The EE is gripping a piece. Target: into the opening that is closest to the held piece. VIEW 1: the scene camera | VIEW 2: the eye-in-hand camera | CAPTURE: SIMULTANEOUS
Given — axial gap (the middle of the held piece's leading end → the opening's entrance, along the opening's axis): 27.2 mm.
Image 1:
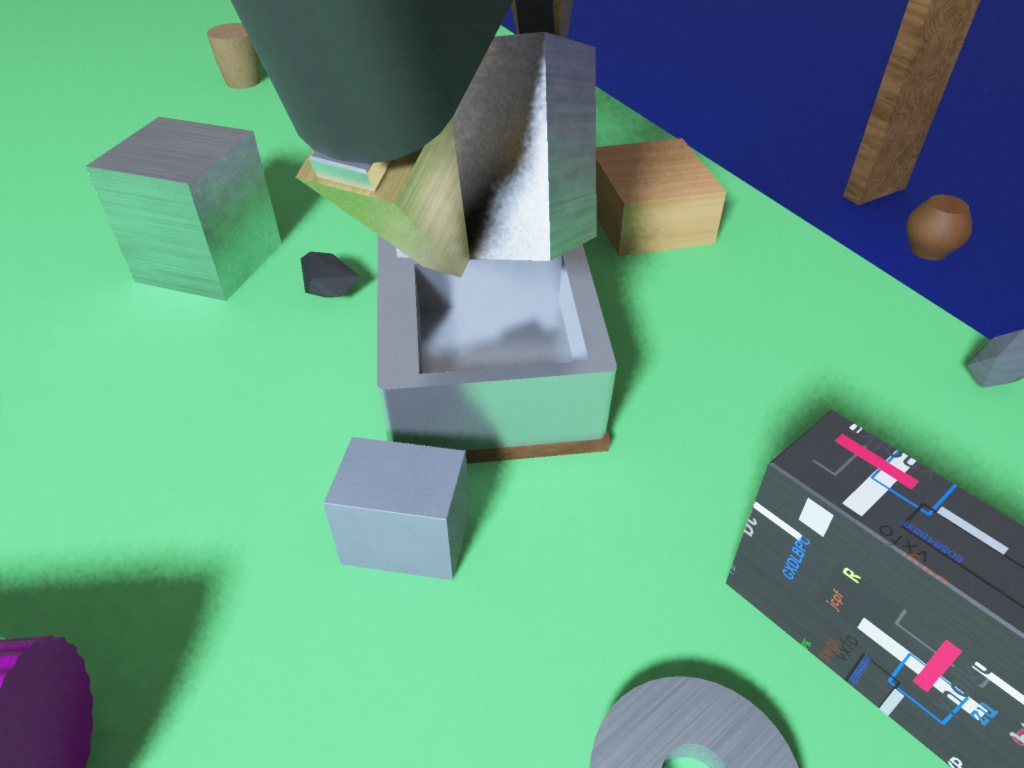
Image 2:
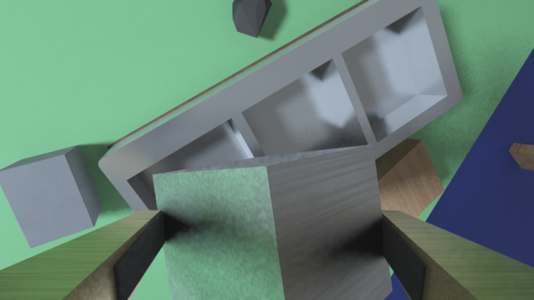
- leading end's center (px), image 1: (502, 246)
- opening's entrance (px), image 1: (496, 309)
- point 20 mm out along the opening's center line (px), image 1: (495, 261)
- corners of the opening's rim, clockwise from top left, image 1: (414, 263), (562, 254), (589, 360), (419, 373)
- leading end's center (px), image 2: (219, 223)
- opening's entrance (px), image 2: (211, 194)
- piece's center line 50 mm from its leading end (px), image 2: (326, 239)
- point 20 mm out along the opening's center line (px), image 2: (218, 210)
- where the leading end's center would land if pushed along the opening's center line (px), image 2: (209, 199)
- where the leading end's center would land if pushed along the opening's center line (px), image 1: (502, 312)
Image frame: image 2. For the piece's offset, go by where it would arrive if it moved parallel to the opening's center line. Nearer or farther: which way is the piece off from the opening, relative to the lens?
Farther
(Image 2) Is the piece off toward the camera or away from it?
away
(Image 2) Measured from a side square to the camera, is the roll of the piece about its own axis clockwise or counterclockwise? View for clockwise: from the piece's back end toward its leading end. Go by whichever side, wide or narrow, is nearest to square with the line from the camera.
counterclockwise
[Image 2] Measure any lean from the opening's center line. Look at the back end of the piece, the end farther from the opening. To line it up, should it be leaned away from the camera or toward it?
Away
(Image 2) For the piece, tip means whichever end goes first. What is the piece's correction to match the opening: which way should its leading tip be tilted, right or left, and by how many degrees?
Right, 29.5 degrees
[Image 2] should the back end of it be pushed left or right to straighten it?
left
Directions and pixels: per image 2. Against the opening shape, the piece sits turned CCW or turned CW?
CW
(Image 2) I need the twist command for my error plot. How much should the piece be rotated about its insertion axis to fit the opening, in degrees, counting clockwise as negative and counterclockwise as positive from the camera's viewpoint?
27.3°
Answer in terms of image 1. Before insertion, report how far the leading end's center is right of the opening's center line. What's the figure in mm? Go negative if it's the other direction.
1.9
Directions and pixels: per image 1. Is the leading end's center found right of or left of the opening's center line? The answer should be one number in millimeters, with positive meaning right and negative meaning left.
1.9
